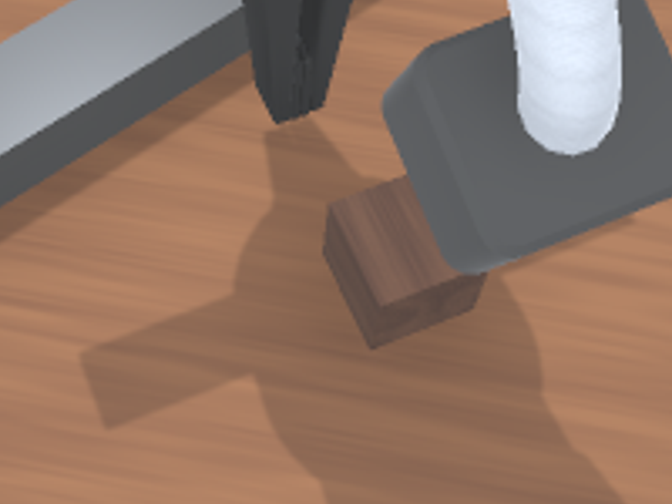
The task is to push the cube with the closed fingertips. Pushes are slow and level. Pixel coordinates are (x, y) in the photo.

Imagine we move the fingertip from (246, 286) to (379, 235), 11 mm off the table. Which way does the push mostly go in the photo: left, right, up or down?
right

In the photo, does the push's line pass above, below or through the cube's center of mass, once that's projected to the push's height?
Above it

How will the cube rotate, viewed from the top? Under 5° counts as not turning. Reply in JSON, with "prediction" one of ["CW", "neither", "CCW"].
{"prediction": "CW"}
